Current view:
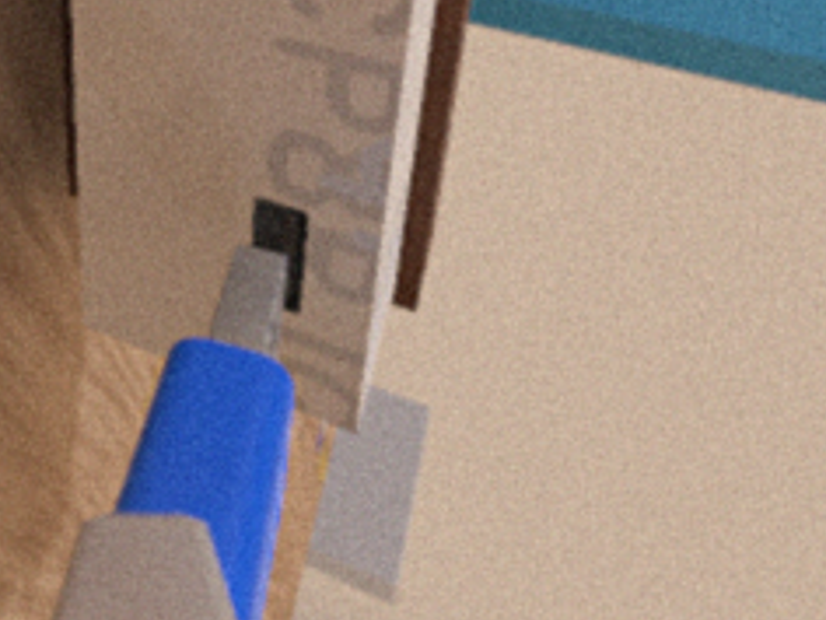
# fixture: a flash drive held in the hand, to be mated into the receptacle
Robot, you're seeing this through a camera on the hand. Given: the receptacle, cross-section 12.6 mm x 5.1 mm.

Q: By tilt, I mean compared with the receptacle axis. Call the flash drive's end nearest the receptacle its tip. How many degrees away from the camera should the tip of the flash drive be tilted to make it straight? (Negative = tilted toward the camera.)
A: -6.3°
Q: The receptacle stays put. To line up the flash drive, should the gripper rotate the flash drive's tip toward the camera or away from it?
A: Rotate the tip 6.3° toward the camera.
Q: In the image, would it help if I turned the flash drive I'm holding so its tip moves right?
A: Yes
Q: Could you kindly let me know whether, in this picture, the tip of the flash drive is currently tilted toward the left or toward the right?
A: The tip is tilted toward the left.
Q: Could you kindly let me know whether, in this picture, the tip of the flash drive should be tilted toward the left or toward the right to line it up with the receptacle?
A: The tip should be tilted toward the right.
